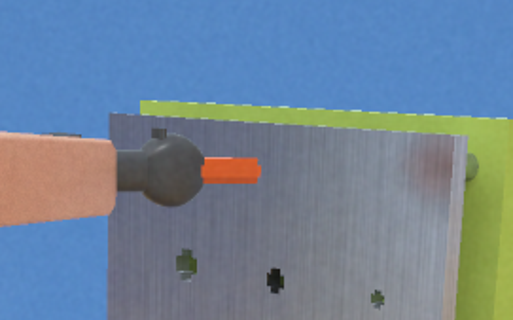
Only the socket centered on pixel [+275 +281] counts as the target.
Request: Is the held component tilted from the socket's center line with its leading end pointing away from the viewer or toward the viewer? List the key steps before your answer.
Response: Leading end at (255, 170)
20 mm back along its center line: (147, 170)
If it were straight, that would be at (162, 171)
The difference has a component of 17.4 px away from the viewer
At about 3.87 px/mm, that's 17.4 / 3.87 = 4.5 mm
Its rear end leans asin(4.5 / 20) = 13° that way, so its leading end points toward the viewer
Answer: Toward

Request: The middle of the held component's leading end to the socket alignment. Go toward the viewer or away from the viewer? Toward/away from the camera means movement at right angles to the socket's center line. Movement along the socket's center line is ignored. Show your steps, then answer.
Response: Leading end at (255, 170), socket at (275, 281)
Gap along the axis ≈ 21.5 mm
Pushed straight in, it lands at (344, 169)
Its miss has a component of 73.2 px toward the viewer
Scale that way ≈ 3.77 px/mm
Offset = 73.2 / 3.77 = 19.4 mm
Answer: Away

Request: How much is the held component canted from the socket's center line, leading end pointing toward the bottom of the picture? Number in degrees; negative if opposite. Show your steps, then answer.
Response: Leading end at (255, 170)
20 mm back along its center line: (147, 170)
If it were straight, that would be at (162, 171)
The difference has a component of 2.2 px toward the top of the picture
At about 6.38 px/mm, that's 2.2 / 6.38 = 0.3 mm
Its rear end leans asin(0.3 / 20) = 1° that way, so its leading end points toward the bottom of the picture
Answer: 1

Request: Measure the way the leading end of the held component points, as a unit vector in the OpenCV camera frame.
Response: [0.86, -0.11, 0.49]

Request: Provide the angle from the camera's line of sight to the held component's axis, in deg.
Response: 61°
